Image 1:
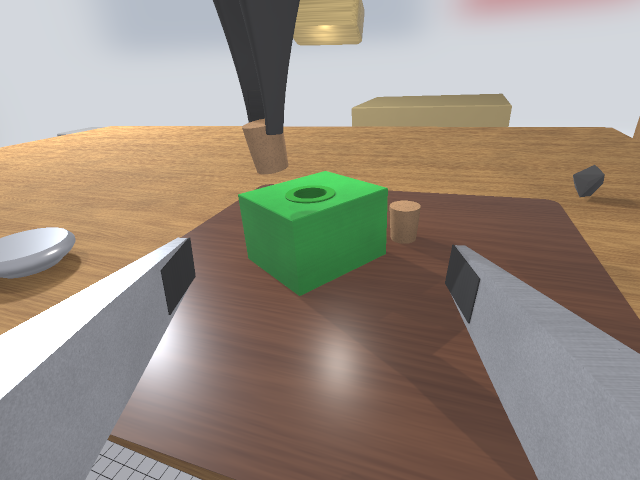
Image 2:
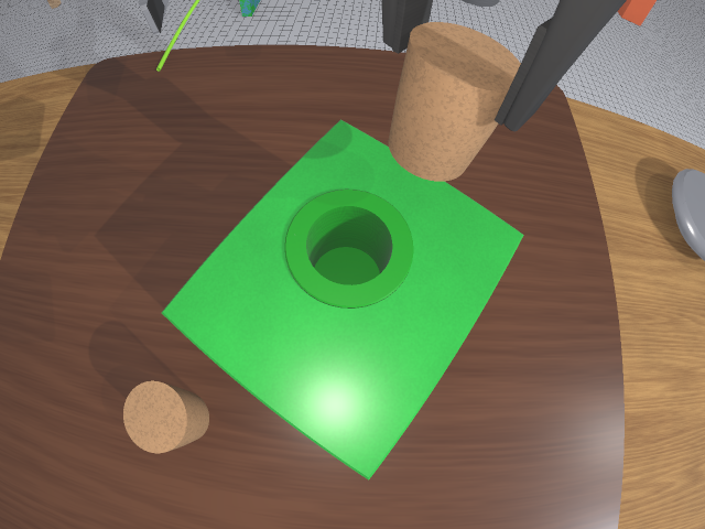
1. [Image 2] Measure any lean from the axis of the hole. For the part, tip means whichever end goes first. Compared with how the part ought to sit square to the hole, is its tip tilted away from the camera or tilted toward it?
Toward it
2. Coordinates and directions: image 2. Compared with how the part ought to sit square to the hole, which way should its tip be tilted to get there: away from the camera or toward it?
Away from the camera
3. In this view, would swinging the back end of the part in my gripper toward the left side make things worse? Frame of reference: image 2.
No
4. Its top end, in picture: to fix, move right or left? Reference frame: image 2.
left
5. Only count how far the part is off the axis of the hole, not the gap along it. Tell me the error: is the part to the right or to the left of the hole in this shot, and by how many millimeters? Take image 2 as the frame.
To the right, 14.9 millimeters
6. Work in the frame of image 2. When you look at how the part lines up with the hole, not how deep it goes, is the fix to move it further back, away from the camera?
No
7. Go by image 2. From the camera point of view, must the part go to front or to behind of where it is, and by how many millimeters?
To front, 22.0 mm
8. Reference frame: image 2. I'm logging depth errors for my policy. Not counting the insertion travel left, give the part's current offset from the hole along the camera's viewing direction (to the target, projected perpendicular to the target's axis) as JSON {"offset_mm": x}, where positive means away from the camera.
{"offset_mm": 22.0}
